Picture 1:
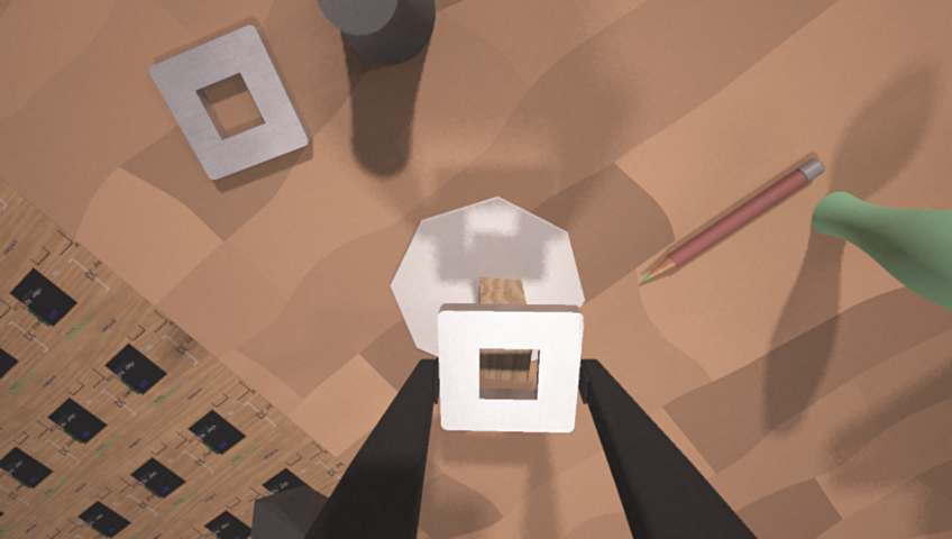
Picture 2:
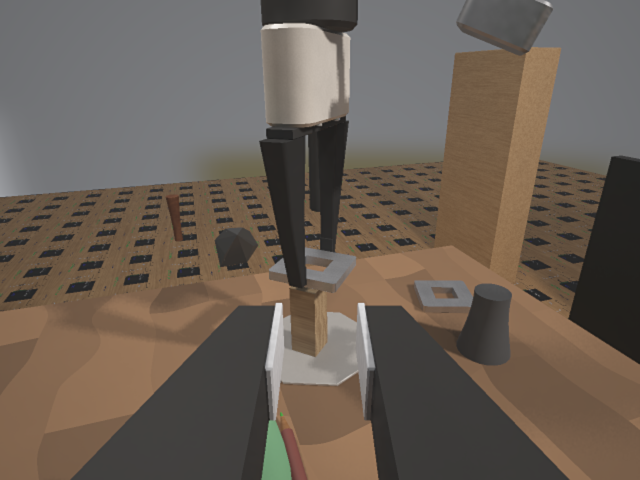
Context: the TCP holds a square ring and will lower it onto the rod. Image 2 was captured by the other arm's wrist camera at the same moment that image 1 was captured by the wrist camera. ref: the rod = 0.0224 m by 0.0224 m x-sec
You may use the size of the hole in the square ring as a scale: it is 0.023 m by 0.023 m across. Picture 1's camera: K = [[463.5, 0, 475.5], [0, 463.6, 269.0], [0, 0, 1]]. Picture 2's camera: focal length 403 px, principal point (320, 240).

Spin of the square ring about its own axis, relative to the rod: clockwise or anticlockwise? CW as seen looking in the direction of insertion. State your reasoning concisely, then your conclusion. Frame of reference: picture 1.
Across its leading end, its midline runs from (441, 363) to (575, 365)
Matched to the rod, that would run from (441, 358) to (574, 370)
So it's rolled about 5° anticlockwise
Final answer: Anticlockwise
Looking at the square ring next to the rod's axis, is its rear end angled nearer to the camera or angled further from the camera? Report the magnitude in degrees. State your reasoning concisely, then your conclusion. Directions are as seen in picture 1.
If it were straight, the square ring would be seen about 34° from end-on
It's seen about 32° from end-on
Its rear end leans 34 - 32 = 2° nearer to the camera, so its leading end points further from the camera
Final answer: 2° nearer
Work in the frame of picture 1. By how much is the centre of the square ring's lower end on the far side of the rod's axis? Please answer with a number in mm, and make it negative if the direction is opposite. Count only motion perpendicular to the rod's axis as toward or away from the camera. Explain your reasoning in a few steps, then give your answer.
Picture 1: leading end at (508, 364), rod at (505, 357)
Picture 2: leading end at (314, 271), rod at (308, 284)
Let g be the gap along the axis, d the offset away from picture 1's camera, and s the offset to the right in picture 1
s ≈ 1.0 mm
In picture 1 it looks 2.6 mm out along the axis: 0.55 g + 0.84 d = 2.6
In picture 2 it looks 9.9 mm out along the axis: 0.88 g + 0.14 d - 0.46 s = 9.9
Solving: g = 12.6 mm, d = -5.1 mm
Final answer: -5.1
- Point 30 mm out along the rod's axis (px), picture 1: (509, 403)
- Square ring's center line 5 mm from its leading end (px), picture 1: (508, 371)
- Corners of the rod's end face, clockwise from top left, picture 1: (481, 333), (534, 337), (527, 381), (476, 378)
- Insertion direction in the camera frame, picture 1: [0.00, -0.38, 0.93]
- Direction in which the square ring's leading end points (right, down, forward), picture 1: [0.03, -0.36, 0.93]
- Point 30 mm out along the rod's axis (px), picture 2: (307, 250)
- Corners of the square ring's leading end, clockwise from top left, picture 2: (267, 279), (297, 253), (356, 264), (334, 293)
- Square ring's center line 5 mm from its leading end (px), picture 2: (314, 265)
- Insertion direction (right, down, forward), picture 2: [0.01, 0.92, 0.38]
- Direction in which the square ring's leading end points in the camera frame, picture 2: [-0.02, 0.93, 0.36]
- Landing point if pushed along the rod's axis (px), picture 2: (314, 286)
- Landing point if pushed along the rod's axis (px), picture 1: (506, 347)
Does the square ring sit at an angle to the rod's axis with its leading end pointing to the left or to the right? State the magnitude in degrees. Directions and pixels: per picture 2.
2° left
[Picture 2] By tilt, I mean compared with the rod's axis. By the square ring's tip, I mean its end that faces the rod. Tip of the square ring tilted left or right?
Left
